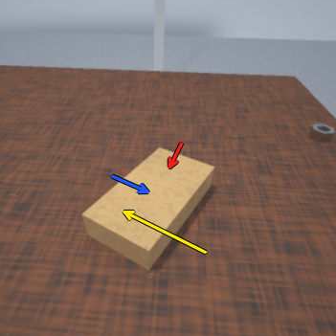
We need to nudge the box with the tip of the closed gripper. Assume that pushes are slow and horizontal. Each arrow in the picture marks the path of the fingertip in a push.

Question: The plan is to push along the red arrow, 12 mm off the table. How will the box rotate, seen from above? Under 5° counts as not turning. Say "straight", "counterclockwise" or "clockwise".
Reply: straight
